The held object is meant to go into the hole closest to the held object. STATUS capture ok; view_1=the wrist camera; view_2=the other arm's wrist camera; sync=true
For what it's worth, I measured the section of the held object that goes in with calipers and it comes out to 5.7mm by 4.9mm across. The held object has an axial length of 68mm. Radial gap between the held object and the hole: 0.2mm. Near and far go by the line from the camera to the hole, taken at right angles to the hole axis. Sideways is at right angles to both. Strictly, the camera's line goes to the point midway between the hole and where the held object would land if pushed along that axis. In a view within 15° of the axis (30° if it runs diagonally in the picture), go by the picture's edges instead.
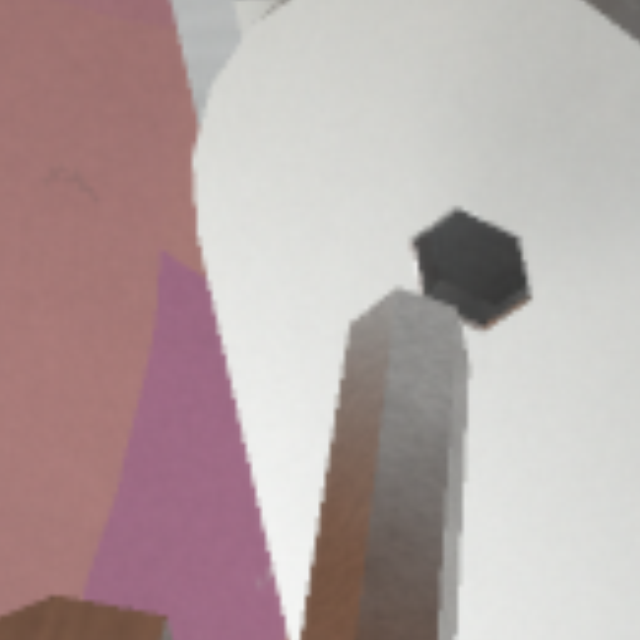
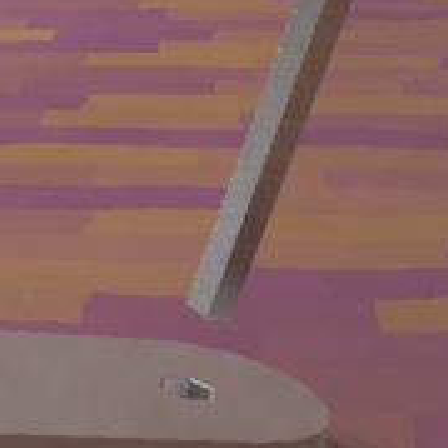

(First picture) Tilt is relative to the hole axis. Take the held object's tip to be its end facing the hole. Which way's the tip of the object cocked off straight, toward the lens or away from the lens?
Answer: Away
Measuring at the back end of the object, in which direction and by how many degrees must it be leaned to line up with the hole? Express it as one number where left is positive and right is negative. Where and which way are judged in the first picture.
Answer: +12°
